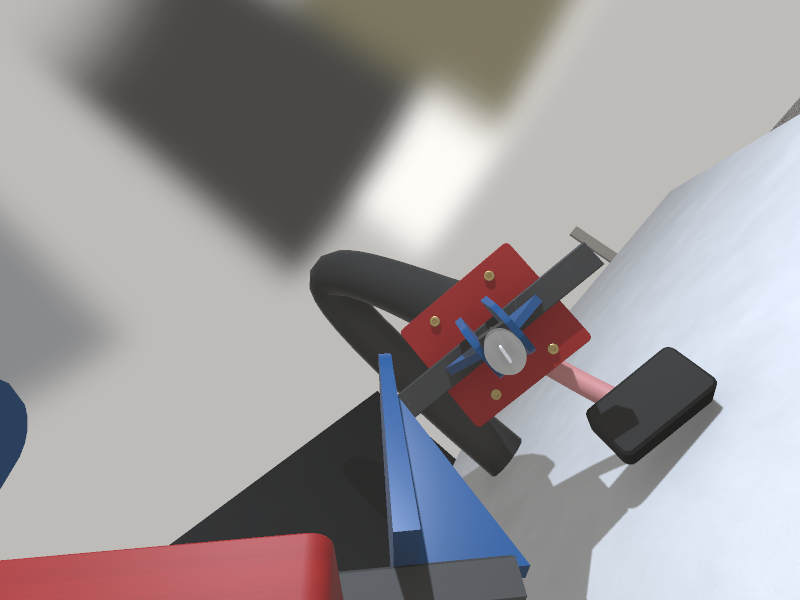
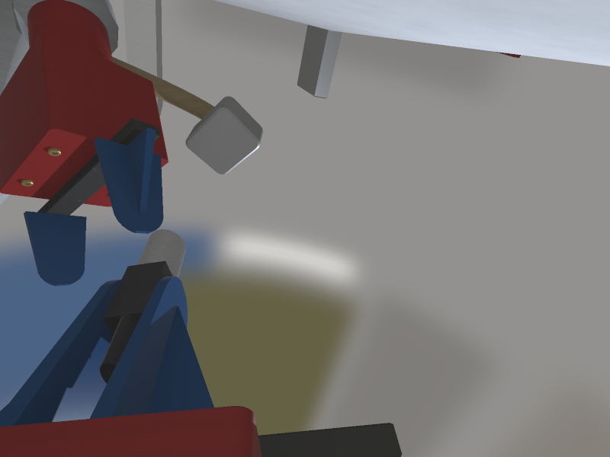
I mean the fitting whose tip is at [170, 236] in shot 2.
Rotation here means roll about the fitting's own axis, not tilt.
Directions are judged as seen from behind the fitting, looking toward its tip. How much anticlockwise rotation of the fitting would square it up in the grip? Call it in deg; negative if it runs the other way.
-5
